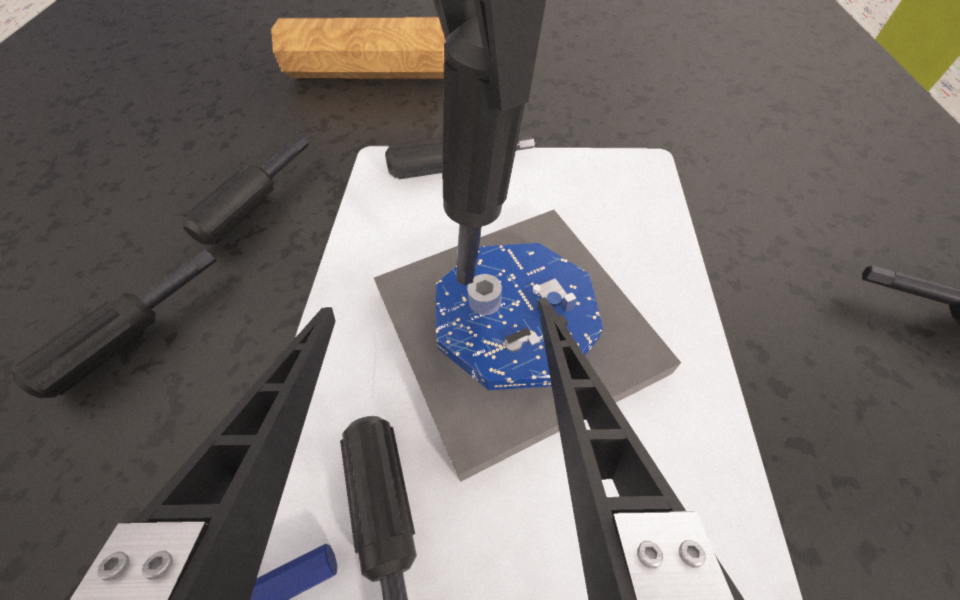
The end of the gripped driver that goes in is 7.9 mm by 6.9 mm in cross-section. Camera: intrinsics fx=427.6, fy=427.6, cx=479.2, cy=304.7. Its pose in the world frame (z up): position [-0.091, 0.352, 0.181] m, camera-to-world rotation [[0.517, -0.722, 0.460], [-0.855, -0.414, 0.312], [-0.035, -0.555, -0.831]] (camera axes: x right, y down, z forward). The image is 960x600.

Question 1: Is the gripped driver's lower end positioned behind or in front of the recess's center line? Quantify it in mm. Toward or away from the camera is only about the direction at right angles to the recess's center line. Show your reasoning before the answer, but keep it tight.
Lower end at (465, 278), recess at (484, 287)
Gap along the axis ≈ 10.6 mm
Pushed straight in, it lands at (466, 293)
Its miss has a component of 4.6 px toward the viewer
Scale that way ≈ 1.9 px/mm
Offset = 4.6 / 1.9 = 2.4 mm
Final answer: 2.4 mm in front
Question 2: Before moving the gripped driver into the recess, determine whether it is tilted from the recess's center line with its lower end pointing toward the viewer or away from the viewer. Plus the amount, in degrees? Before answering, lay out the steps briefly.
Lower end at (465, 278)
50 mm back along its center line: (474, 185)
If it were straight, that would be at (454, 180)
The difference has a component of 5.6 px toward the viewer
At about 2.18 px/mm, that's 5.6 / 2.18 = 2.6 mm
Its upper end leans asin(2.6 / 50) = 3° that way, so its lower end points away from the viewer
Final answer: 3° away
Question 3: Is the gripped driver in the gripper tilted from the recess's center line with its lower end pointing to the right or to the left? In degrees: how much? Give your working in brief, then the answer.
Lower end at (465, 278)
50 mm back along its center line: (474, 185)
If it were straight, that would be at (454, 180)
The difference has a component of 19.1 px to the right
At about 3.25 px/mm, that's 19.1 / 3.25 = 5.9 mm
Its upper end leans asin(5.9 / 50) = 7° that way, so its lower end points to the left
Final answer: 7° left
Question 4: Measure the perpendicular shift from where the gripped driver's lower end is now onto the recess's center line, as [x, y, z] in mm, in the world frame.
[6.5, -5.0, 0.0]
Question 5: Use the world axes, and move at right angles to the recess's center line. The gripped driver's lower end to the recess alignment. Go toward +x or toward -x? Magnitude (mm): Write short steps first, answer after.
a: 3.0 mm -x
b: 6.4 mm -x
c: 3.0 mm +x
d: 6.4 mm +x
Move to the right ≈ 7.8 mm, along [0.57, -0.82, 0.00]
Move away from the viewer ≈ 2.4 mm, along [0.82, 0.57, 0.00]
x: 7.8 × 0.57 + 2.4 × 0.82 = 6.4 mm
Final answer: d
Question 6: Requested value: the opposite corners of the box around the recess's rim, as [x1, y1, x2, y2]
[475, 280, 493, 295]
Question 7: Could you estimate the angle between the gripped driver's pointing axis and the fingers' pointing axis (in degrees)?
12
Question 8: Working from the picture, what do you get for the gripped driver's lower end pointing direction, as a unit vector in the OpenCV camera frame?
[-0.09, 0.52, 0.85]
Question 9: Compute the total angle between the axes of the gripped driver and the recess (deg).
7
